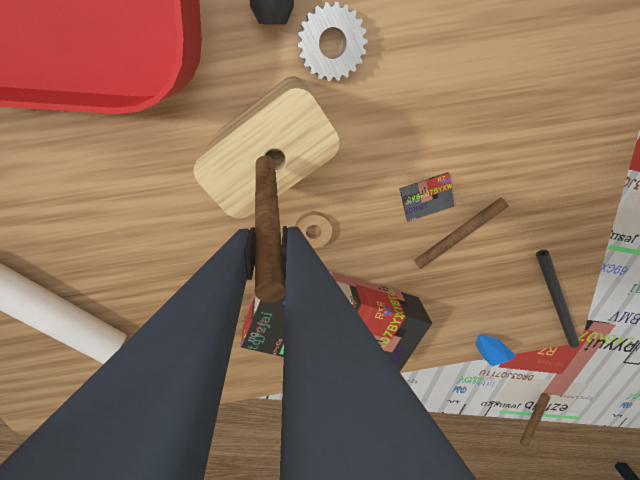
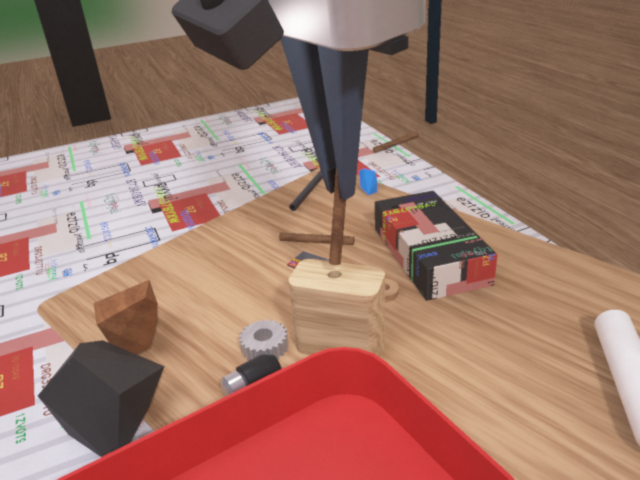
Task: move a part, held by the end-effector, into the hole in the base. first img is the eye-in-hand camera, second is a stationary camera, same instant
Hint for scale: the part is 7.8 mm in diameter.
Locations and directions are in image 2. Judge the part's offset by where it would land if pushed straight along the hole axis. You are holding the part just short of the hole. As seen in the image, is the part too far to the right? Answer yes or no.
Yes

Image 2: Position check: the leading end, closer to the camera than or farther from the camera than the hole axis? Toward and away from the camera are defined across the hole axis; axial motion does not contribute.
closer

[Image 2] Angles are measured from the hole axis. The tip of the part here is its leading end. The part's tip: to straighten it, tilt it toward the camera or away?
Away, by 9°.

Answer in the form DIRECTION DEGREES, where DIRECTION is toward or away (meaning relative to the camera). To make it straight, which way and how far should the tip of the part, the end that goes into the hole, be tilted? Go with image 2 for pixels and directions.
away 9
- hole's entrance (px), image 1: [274, 160]
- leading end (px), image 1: [265, 164]
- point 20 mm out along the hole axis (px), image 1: [274, 174]
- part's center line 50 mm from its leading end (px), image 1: [268, 244]
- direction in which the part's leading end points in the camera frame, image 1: [-0.13, -0.63, 0.77]
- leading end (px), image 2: [334, 262]
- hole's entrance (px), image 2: [334, 273]
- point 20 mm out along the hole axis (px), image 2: [332, 248]
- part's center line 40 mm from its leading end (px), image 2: [339, 204]
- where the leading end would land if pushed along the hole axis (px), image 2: [335, 277]
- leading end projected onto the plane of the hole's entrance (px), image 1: [266, 156]
